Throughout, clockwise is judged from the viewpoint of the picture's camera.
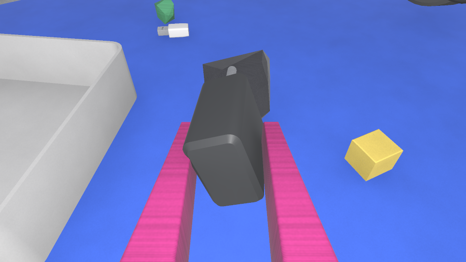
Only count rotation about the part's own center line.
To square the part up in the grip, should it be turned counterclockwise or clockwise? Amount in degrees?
Clockwise, 19 deg

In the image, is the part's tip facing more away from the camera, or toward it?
Away
